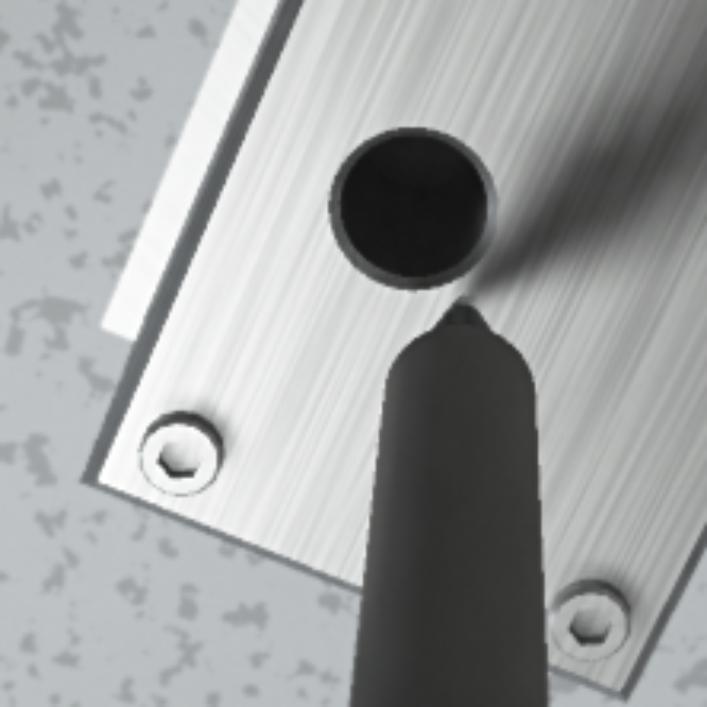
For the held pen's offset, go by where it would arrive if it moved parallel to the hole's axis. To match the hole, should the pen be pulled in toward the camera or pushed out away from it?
Pulled in
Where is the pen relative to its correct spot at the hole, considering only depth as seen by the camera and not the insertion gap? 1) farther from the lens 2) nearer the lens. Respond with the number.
1
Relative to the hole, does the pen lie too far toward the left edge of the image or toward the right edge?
It lies too far toward the right edge.
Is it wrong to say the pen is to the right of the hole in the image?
No
